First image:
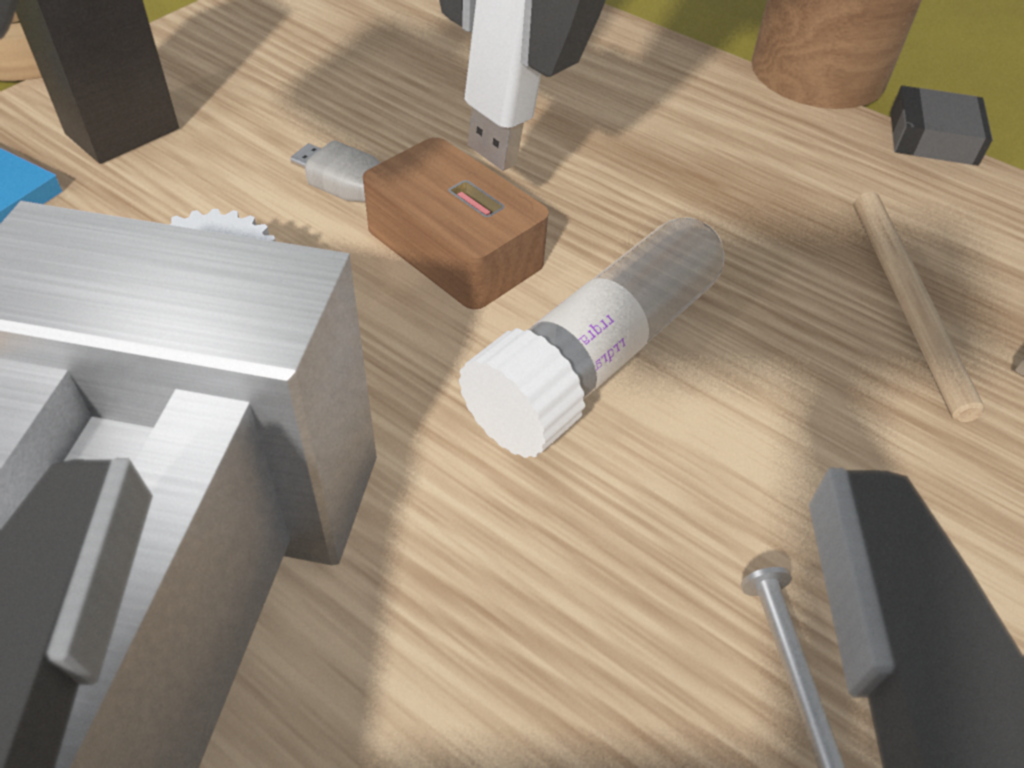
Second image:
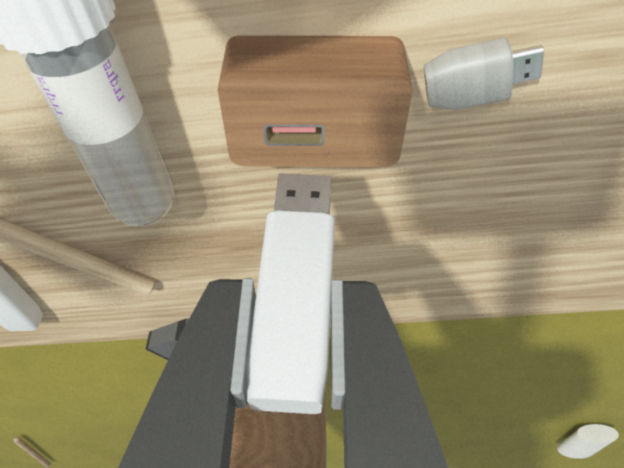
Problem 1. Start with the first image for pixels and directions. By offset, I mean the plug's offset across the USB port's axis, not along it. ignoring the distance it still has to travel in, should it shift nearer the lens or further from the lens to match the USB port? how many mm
nearer the lens, 6.6 mm
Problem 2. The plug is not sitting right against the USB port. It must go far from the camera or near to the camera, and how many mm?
Near to the camera, by 6.6 mm.
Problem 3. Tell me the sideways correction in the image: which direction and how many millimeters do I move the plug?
Left, 3.3 mm
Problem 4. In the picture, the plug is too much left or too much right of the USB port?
Too much right
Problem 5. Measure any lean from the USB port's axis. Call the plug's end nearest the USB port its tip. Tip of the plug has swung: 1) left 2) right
1
